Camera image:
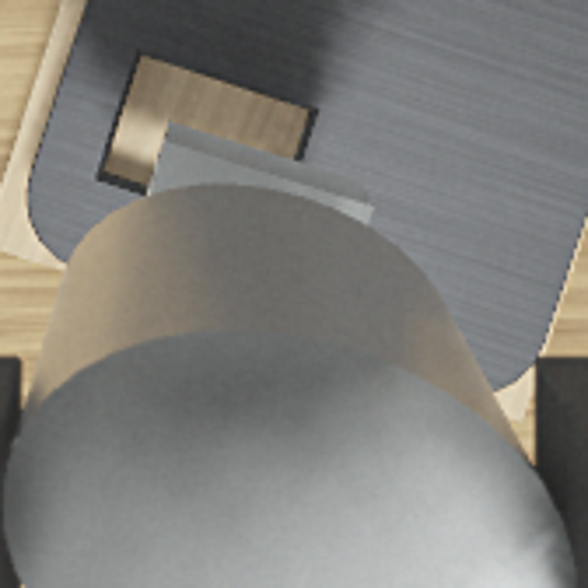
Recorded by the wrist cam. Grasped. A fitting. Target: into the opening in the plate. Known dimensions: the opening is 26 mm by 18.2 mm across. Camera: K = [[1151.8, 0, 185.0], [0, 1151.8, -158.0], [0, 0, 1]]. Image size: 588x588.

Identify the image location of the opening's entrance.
[206, 144]
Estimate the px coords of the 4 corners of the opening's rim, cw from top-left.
[141, 56], [311, 112], [272, 231], [102, 175]
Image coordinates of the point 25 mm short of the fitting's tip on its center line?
[254, 292]
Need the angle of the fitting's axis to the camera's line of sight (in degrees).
18
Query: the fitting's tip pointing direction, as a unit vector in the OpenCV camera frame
[0.01, -0.01, 1.00]
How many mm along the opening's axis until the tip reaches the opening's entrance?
Hard to tell from nearly end-on: probably 11 to 29 mm. A look from the side would settle it.
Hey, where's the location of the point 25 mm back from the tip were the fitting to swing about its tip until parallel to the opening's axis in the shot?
[255, 291]
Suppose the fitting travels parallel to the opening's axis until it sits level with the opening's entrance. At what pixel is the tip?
[237, 169]
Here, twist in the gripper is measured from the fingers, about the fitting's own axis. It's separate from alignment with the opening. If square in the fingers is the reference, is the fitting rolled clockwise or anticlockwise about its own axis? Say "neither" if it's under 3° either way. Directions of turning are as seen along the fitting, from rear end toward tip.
Clockwise
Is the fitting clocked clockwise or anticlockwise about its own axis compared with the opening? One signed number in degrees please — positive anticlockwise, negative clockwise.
+1
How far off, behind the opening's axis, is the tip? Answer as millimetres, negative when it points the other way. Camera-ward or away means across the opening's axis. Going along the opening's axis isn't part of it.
+4.2
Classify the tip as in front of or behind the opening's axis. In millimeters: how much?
4.2 mm behind
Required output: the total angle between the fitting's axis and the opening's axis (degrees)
0
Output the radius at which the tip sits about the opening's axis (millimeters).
5.8
